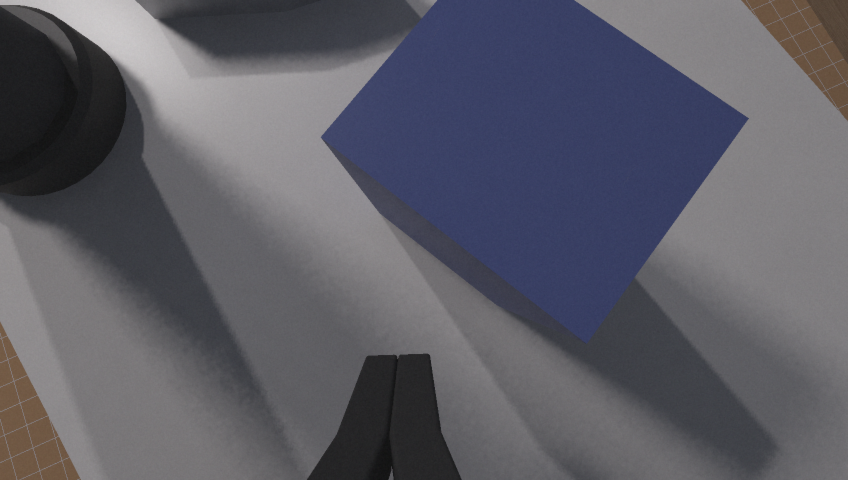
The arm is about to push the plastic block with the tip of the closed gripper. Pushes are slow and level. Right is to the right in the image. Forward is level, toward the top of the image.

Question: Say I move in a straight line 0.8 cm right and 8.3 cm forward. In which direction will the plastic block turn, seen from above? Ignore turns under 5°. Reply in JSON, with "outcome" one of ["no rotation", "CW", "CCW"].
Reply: {"outcome": "CW"}

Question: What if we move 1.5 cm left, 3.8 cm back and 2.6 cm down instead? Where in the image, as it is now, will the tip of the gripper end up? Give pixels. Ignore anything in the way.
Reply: (363, 457)

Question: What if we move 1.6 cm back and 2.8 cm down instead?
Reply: (405, 393)

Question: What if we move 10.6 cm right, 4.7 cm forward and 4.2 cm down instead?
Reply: (646, 235)

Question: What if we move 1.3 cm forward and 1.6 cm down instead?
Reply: (403, 321)

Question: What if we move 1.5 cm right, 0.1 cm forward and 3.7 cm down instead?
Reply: (442, 344)
